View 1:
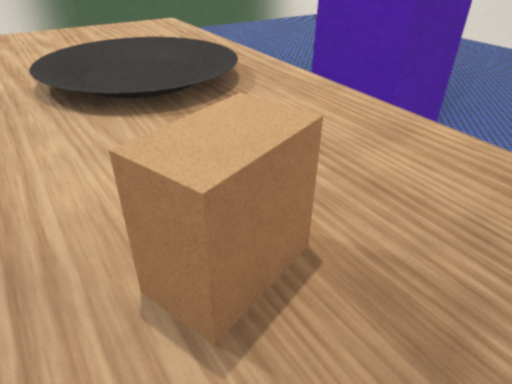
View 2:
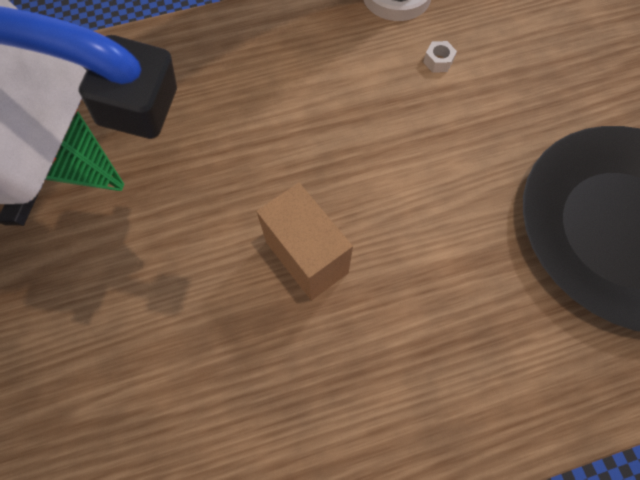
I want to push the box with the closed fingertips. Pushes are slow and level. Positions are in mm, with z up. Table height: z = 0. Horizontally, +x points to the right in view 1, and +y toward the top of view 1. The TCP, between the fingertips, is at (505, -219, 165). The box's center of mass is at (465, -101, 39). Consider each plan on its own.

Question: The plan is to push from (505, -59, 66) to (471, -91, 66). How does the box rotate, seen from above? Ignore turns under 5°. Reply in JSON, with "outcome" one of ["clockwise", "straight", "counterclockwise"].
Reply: {"outcome": "straight"}

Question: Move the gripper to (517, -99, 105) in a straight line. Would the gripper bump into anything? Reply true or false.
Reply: false

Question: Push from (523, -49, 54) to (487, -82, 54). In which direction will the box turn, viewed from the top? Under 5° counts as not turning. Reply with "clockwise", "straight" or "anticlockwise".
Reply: straight
